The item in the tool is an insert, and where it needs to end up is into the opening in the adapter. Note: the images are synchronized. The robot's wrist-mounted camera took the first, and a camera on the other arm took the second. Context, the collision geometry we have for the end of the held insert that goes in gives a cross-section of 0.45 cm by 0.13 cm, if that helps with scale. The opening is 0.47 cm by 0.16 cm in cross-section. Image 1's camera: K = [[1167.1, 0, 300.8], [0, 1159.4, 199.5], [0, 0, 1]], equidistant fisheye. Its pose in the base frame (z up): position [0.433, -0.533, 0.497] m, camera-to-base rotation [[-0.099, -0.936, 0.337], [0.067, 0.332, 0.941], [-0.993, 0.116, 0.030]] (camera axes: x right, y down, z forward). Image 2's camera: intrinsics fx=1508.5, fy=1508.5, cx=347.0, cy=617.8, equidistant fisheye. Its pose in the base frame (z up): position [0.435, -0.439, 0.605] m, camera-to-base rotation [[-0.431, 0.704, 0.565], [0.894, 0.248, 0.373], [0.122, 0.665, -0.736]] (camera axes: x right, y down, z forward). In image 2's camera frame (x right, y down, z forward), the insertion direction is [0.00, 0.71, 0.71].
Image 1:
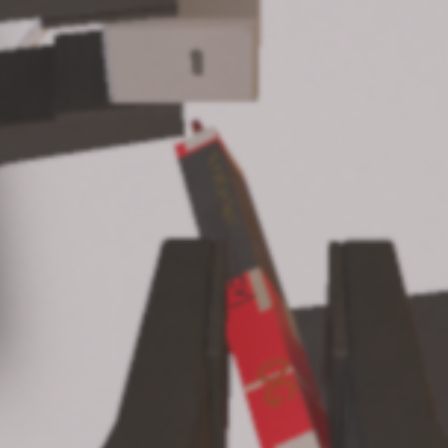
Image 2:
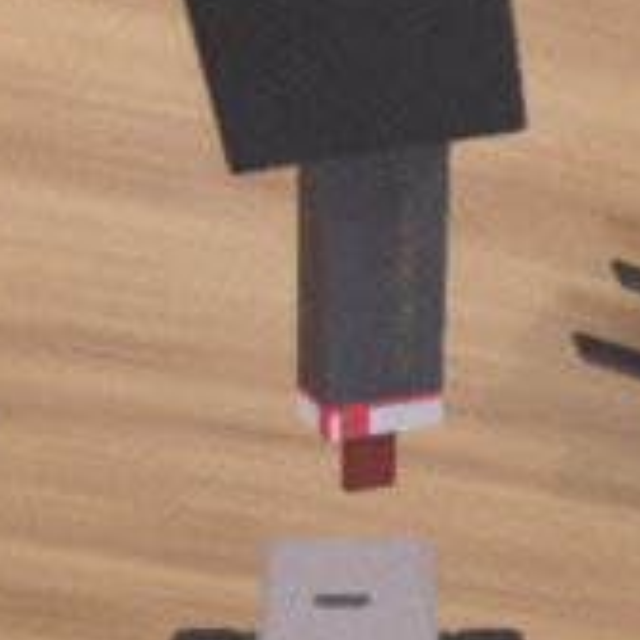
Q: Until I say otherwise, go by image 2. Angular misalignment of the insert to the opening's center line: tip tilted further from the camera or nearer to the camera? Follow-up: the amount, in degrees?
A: 14° nearer

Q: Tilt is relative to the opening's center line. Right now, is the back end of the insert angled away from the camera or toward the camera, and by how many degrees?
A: Away from the camera, 14 degrees

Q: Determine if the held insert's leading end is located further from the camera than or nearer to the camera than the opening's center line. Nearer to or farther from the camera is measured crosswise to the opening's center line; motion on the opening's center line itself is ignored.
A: Further

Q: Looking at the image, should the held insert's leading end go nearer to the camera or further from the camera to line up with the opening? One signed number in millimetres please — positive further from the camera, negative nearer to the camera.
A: -1.0

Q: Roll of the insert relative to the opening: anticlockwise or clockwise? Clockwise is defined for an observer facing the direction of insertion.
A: Anticlockwise

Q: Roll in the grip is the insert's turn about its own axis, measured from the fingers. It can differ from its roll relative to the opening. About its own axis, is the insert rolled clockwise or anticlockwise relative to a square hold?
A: Anticlockwise

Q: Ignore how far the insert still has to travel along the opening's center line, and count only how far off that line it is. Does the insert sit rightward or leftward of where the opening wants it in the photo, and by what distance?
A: Rightward, 2.1 mm
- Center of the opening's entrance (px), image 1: (197, 62)
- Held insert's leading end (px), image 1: (200, 129)
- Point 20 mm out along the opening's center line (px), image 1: (187, 162)
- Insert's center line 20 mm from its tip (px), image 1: (234, 239)
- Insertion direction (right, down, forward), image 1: [-0.01, -0.70, 0.71]
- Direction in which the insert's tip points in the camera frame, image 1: [-0.26, -0.68, 0.68]
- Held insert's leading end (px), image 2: (368, 486)
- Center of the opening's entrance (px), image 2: (341, 600)
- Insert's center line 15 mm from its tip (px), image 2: (371, 301)
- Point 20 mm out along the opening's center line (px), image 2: (340, 403)
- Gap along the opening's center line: 11.3 mm
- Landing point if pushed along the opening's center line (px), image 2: (367, 592)
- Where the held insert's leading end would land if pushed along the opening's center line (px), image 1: (204, 75)
